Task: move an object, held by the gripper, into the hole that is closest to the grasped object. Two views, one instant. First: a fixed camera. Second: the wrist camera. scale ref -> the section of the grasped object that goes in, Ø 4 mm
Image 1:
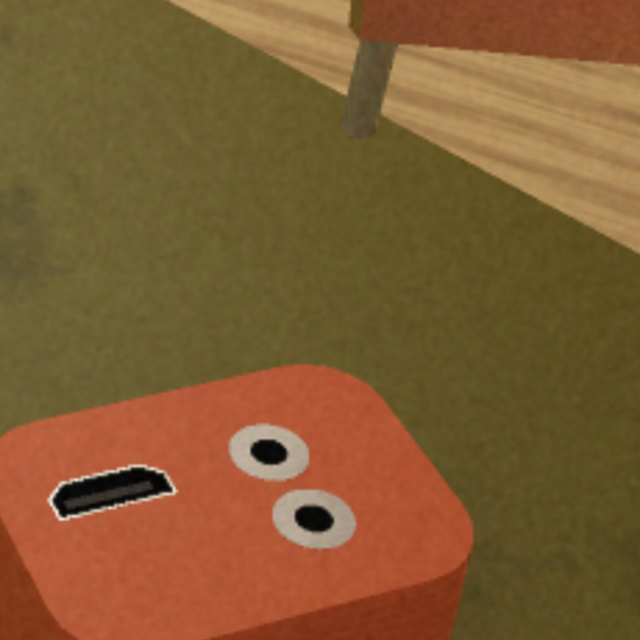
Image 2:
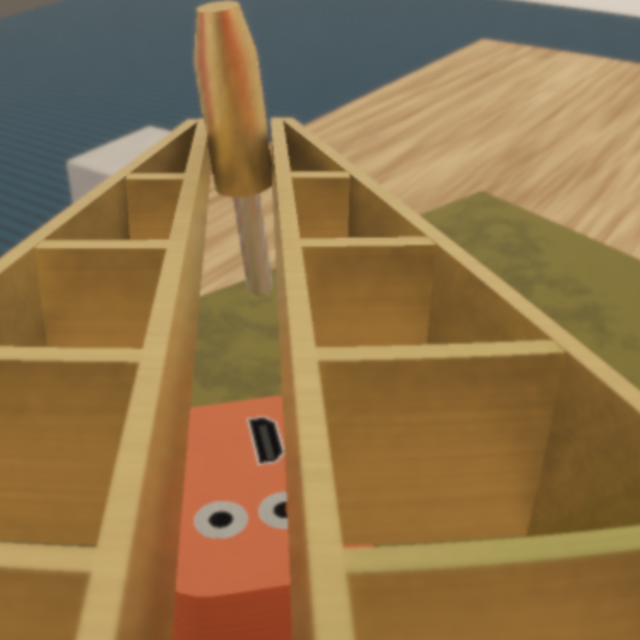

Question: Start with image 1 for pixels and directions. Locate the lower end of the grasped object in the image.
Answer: [356, 131]

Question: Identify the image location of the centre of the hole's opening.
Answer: [269, 452]

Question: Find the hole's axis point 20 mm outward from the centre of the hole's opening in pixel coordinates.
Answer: [289, 328]

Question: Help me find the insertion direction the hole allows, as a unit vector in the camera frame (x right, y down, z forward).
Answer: [-0.05, 0.82, 0.57]

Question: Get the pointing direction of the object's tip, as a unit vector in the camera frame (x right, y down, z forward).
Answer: [-0.09, 0.78, 0.62]

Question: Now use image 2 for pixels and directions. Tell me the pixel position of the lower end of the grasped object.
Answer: [260, 291]

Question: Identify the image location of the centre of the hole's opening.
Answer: [285, 510]

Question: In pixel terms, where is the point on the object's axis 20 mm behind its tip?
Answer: [242, 171]

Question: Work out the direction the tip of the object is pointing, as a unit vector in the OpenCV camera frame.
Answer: [0.14, 0.89, 0.43]

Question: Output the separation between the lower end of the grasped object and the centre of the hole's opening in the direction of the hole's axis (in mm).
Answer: 49.4

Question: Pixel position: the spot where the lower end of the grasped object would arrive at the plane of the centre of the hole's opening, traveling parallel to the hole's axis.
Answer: [276, 523]

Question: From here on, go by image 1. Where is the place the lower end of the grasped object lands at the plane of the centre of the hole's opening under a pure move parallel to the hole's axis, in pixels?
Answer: [299, 458]

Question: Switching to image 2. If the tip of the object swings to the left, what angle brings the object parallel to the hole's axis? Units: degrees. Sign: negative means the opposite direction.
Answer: 4

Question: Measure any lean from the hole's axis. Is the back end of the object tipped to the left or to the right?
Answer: left

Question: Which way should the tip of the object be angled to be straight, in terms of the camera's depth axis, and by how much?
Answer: Toward the camera, 2°

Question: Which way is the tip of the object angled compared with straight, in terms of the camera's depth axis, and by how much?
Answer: Away from the camera, 2°

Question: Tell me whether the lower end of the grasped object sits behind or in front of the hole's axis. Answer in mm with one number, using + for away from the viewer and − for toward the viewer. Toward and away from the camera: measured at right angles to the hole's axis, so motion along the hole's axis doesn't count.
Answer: -3.4

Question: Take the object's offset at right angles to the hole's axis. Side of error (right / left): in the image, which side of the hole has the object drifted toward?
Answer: Left

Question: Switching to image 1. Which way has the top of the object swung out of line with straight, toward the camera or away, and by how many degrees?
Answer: Toward the camera, 3°

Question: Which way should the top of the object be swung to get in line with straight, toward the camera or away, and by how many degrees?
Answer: Away from the camera, 3°
